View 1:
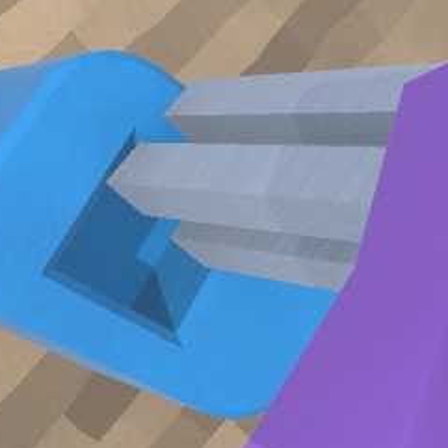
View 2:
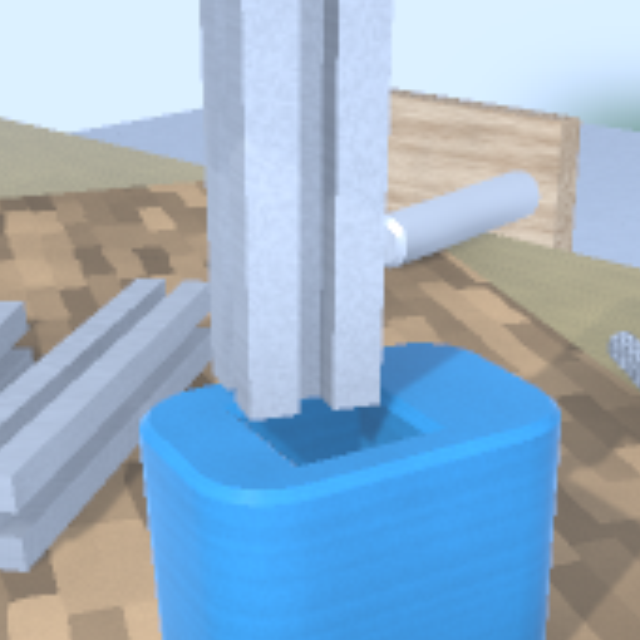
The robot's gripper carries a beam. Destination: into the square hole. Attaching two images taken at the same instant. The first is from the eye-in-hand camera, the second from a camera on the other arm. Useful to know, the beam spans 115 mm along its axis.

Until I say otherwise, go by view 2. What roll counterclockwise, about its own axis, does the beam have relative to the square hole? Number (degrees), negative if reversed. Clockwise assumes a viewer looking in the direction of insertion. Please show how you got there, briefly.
Across its leading end, its midline runs from [230, 395] to [355, 380]
Matched to the square hole, that would run from [234, 399] to [351, 377]
So it's rolled about 8° clockwise
Answer: -8
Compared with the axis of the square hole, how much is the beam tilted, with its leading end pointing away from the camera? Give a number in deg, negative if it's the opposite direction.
-1
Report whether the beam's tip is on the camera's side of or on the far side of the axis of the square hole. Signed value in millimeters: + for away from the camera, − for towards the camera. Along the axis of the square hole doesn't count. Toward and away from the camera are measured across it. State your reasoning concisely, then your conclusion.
View 2: leading end at [294, 388], square hole at [331, 416]
View 1: leading end at [198, 173], square hole at [160, 239]
Let g be the gap along the axis, d the offset away from view 2's camera, and s the offset to the right in view 2
s ≈ -5.4 mm
In view 2 it looks 4.5 mm out along the axis: 0.91 g + 0.41 d + 0.01 s = 4.5
In view 1 it looks -10.5 mm across the axis (down is positive): -0.65 d + 0.76 s = -10.5
Solving: g = 0.6 mm, d = 9.8 mm
Answer: 9.8
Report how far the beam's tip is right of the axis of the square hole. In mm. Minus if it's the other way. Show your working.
Leading end at [294, 388], square hole at [331, 416]
Gap along the axis ≈ 0.6 mm
Pushed straight in, it lands at [294, 391]
Its miss has a component of 36.4 px left
Scale that way ≈ 6.72 px/mm
Offset = 36.4 / 6.72 = 5.4 mm
Answer: -5.4
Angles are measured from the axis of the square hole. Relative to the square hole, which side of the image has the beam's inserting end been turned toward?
Left
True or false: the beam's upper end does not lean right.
false
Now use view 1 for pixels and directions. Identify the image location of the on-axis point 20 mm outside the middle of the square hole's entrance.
[229, 248]
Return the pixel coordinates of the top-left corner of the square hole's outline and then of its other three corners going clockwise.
[139, 141], [248, 214], [181, 334], [57, 269]
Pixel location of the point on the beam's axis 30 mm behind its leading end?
[318, 181]
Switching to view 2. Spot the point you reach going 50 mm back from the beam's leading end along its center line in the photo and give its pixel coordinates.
[293, 36]
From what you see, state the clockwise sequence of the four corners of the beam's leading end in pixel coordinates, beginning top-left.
[212, 372], [332, 359], [379, 404], [250, 420]
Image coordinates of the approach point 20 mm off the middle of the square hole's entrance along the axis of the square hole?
[328, 283]
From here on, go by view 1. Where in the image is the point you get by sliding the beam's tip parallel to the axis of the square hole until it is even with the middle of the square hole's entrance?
[196, 173]
